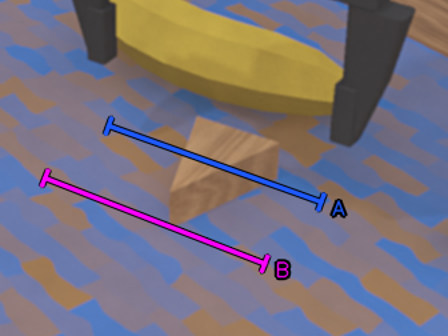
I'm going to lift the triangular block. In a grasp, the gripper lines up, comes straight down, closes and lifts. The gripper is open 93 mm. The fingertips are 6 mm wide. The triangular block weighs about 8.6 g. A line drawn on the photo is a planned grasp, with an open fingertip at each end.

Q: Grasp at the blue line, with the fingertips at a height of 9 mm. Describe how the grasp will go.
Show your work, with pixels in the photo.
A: Open fingertips: (108, 125) and (321, 202)
Way in: clear.
The fingers overlap it by 7 mm from their tips.
Width at the pads: 26 mm
Once gripped, the pads press on it about 20° from head-on.
Weight: about 8.6 g
Center of mass: (215, 167), 1 mm horizontally from the middle of where it's gripped
The pads can hold that.
Answer: It's held firmly, and lifts cleanly.
